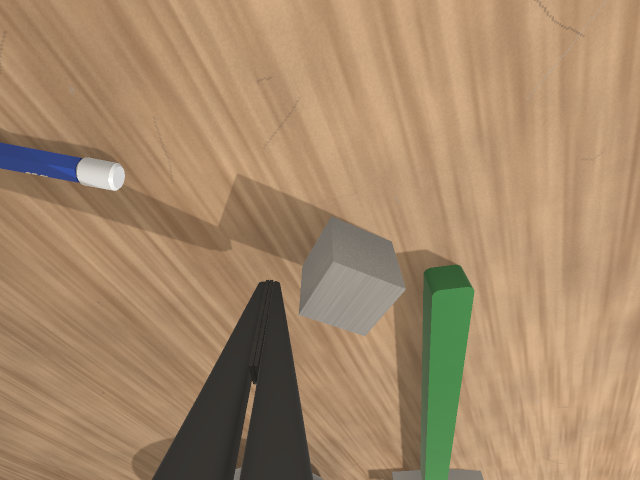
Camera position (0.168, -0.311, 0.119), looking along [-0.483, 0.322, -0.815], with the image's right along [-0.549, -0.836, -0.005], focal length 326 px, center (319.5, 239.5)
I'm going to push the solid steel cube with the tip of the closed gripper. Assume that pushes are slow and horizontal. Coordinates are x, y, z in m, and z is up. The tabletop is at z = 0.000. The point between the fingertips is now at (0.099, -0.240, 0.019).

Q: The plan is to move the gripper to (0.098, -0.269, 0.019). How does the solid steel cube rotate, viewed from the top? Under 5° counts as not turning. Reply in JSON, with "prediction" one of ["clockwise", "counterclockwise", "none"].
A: {"prediction": "clockwise"}

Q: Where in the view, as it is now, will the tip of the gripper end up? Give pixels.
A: (329, 261)

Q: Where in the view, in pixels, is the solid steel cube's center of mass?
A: (348, 276)

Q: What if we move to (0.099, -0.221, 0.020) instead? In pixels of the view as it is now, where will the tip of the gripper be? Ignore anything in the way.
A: (236, 307)

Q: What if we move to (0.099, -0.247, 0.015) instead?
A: (285, 276)

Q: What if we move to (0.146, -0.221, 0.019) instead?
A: (152, 233)
